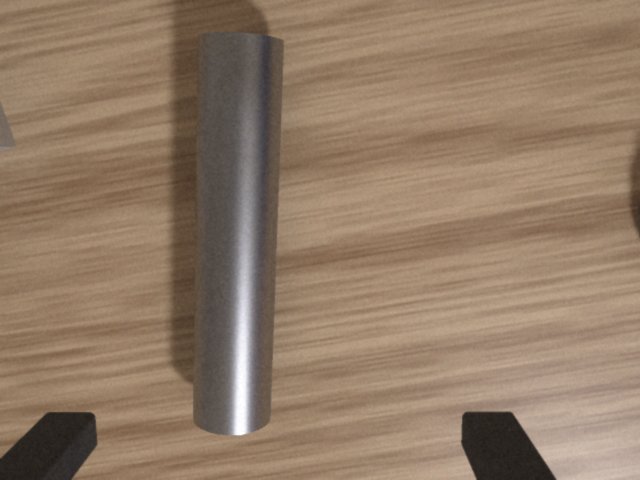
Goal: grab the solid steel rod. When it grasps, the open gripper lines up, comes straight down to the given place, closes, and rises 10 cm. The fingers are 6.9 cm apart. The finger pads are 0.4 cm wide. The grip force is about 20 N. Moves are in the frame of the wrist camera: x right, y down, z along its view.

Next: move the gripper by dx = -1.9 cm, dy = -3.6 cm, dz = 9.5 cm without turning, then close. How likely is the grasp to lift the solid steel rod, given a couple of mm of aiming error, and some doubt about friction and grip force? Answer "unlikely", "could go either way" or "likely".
likely
